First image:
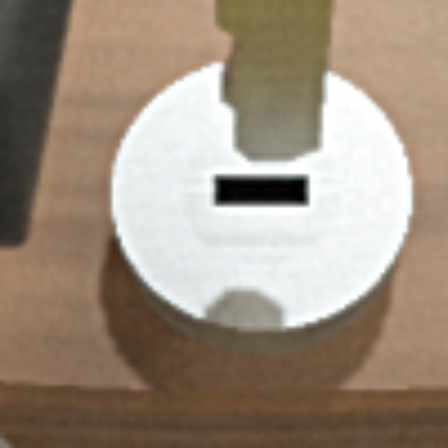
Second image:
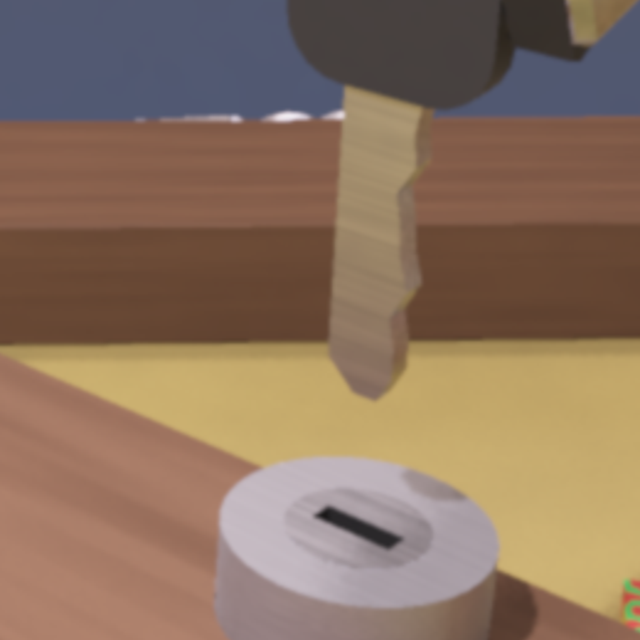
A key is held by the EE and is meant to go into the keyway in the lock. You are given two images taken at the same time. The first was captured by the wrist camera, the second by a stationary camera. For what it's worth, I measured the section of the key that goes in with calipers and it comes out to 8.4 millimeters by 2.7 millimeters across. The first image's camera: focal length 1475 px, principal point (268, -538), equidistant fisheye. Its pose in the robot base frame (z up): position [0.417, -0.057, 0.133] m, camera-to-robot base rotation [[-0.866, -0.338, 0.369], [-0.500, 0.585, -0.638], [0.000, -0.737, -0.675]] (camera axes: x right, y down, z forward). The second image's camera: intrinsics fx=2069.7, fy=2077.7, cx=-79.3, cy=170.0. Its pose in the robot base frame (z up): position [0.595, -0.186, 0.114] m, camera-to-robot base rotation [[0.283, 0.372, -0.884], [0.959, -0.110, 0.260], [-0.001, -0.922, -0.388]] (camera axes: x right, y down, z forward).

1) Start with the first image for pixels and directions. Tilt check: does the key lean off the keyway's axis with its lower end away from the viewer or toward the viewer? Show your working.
If it were straight, the key would be seen about 21° from end-on
It's seen about 23° from end-on
Its upper end leans 23 - 21 = 2° away from the viewer, so its lower end points toward the viewer
Final answer: Toward
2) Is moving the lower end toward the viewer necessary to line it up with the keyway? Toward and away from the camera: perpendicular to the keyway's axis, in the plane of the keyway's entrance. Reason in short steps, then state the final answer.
The first image: lower end at (269, 149), keyway at (260, 190)
The second image: lower end at (371, 391), keyway at (358, 527)
Let g be the gap along the axis, d the offset away from the first image's camera, and s the offset to the right in the first image
s ≈ 0.7 mm
In the first image it looks 3.4 mm out along the axis: 0.33 g + 0.94 d - 0.01 s = 3.4
In the second image it looks 12.9 mm out along the axis: 0.85 g - 0.46 d + 0.26 s = 12.9
Solving: g = 14.2 mm, d = -1.4 mm
Final answer: No
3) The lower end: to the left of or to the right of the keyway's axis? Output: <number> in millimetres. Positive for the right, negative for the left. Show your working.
Lower end at (269, 149), keyway at (260, 190)
Gap along the axis ≈ 14.3 mm
Pushed straight in, it lands at (268, 204)
Its miss has a component of 7.9 px to the right
Scale that way ≈ 11.17 px/mm
Offset = 7.9 / 11.17 = 0.7 mm
Final answer: 0.7
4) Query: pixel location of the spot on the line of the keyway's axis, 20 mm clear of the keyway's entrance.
(259, 108)
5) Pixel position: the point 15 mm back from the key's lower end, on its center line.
(268, 71)
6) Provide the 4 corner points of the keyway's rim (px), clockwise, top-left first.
(212, 174), (309, 174), (310, 205), (211, 205)
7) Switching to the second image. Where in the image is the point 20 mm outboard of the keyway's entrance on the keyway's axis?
(375, 345)
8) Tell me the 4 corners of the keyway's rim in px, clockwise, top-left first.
(311, 517), (328, 505), (405, 538), (388, 551)
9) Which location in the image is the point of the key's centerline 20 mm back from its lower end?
(385, 203)
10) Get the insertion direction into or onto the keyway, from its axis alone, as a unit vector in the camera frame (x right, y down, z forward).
[0.00, 0.92, 0.39]
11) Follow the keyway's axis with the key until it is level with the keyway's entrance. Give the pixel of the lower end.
(359, 519)
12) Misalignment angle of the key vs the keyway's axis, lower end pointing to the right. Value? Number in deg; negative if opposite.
1
